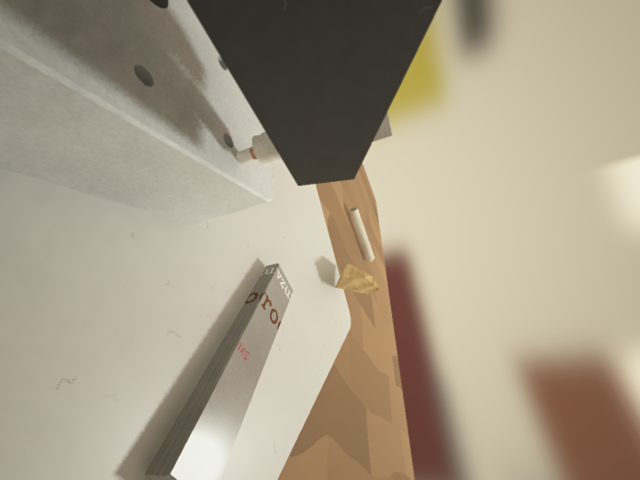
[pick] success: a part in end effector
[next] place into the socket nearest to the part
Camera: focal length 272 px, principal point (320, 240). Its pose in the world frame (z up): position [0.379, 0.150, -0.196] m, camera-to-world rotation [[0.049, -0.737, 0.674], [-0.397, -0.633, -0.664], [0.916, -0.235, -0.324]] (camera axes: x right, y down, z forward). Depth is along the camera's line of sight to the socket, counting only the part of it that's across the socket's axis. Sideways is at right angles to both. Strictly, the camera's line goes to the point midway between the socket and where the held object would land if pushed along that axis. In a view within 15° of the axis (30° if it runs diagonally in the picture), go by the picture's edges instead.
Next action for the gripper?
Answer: Swing the part's back end 2° up in the image, pivoting on its tip. Move the part 5 mm up in the image and 1 mm toward the camera. Then slide it straight in.
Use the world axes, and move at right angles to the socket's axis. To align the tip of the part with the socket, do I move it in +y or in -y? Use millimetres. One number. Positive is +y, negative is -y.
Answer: 5
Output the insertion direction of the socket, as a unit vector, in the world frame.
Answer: [0.00, 0.00, -1.00]
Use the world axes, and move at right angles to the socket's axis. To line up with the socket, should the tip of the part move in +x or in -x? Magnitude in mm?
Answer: +x, 1 mm
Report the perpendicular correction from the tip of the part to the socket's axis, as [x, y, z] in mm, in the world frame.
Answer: [0.8, 5.3, 0.0]
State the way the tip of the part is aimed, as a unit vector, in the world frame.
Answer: [0.02, 0.03, -1.00]
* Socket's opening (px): (228, 140)
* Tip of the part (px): (240, 158)
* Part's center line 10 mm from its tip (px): (270, 147)
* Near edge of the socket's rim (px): (224, 141)
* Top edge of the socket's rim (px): (224, 133)
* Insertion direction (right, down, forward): [-0.92, 0.24, 0.32]
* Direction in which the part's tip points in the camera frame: [-0.93, 0.20, 0.32]
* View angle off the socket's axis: 61°
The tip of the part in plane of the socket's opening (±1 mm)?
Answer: Yes
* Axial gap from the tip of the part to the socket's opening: 0 mm
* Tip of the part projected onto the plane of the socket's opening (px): (239, 158)
